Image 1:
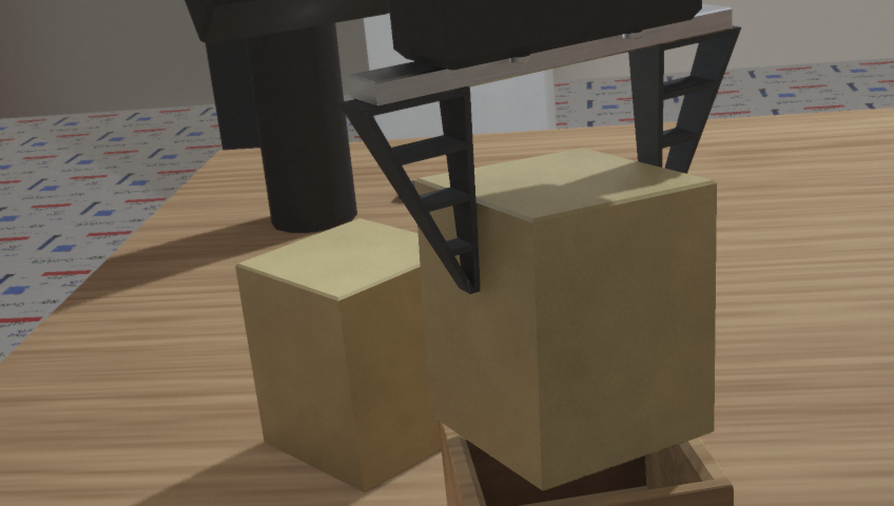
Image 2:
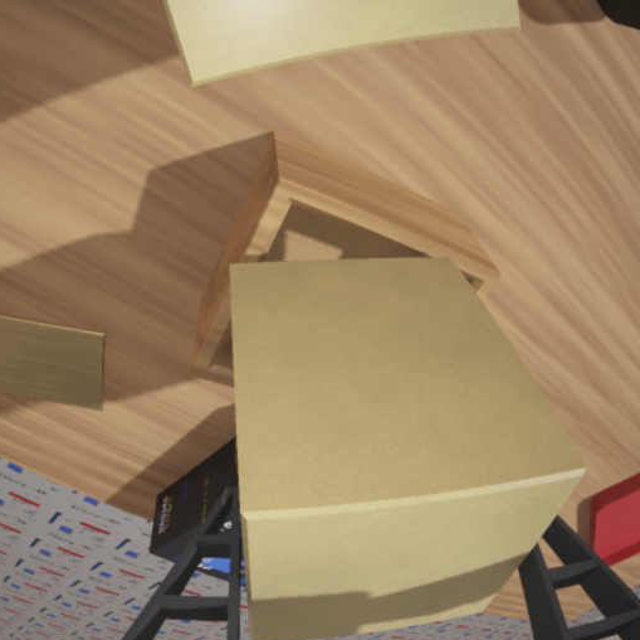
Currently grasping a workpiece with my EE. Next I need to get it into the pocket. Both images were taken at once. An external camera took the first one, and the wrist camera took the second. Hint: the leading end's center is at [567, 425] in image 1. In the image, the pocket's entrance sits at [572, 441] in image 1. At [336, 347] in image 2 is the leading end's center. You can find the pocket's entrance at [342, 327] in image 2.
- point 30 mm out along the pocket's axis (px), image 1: [566, 345]
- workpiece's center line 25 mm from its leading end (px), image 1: [565, 341]
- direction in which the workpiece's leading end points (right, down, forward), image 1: [0.05, 0.96, 0.29]
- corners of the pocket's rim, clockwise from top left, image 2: [291, 206], [475, 284], [375, 415], [213, 368]
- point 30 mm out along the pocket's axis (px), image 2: [357, 404]
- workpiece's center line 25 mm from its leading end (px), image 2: [354, 411]
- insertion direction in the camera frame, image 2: [0.01, -0.64, 0.77]
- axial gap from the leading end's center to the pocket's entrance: 6.7 mm
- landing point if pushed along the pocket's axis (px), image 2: [333, 332]
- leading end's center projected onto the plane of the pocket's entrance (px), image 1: [569, 446]

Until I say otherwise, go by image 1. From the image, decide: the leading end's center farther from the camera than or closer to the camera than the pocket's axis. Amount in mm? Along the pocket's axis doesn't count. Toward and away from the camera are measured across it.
2.8 mm closer

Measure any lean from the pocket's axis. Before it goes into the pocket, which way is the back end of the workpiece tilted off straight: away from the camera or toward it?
The back end is tilted 4° away from the camera.

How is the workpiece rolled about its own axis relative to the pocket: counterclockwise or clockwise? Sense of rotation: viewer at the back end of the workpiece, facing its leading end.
counterclockwise

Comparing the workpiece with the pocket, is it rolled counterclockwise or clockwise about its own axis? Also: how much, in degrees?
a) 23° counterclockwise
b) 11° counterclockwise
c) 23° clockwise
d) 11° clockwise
a

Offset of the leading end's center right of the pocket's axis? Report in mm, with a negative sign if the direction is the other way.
-1.0

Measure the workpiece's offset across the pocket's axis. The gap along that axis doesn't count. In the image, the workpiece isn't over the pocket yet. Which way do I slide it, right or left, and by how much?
Right, 1.0 mm

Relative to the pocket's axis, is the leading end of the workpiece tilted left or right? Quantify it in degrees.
2° left

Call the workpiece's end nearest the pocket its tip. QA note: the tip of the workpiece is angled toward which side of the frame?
Left
